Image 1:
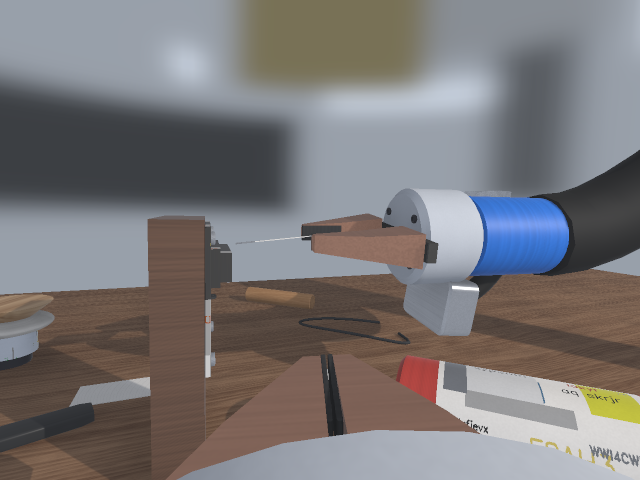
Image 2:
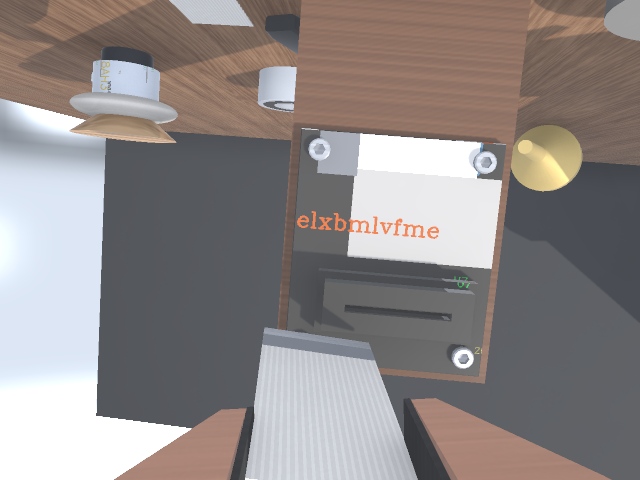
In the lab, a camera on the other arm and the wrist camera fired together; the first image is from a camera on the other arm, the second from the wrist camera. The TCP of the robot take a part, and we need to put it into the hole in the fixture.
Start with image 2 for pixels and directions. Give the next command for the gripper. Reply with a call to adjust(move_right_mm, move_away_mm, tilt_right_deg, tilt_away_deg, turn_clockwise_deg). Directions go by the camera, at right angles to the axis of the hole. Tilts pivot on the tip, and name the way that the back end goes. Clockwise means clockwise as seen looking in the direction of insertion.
adjust(21.7, -1.5, -4, -7, -6)
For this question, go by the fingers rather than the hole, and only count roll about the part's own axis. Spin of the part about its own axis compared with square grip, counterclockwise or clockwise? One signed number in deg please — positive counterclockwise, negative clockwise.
-12.4
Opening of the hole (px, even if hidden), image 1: (229, 261)
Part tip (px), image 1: (236, 243)
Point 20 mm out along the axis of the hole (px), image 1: (268, 260)
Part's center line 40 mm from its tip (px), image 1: (306, 236)
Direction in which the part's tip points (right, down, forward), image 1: [-0.97, 0.10, -0.20]
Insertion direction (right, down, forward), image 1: [-0.95, 0.00, -0.31]
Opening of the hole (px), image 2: (397, 312)
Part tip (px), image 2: (316, 336)
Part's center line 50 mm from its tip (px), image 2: (333, 466)
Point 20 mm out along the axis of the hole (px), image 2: (408, 334)
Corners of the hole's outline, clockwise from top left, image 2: (344, 305), (451, 314), (450, 320), (344, 311)
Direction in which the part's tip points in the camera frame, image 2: [-0.06, -0.21, 0.97]
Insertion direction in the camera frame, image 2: [0.03, -0.10, 0.99]
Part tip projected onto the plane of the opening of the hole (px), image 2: (317, 330)
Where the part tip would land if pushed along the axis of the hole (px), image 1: (227, 243)
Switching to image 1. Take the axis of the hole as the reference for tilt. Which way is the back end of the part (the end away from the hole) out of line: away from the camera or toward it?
Toward it
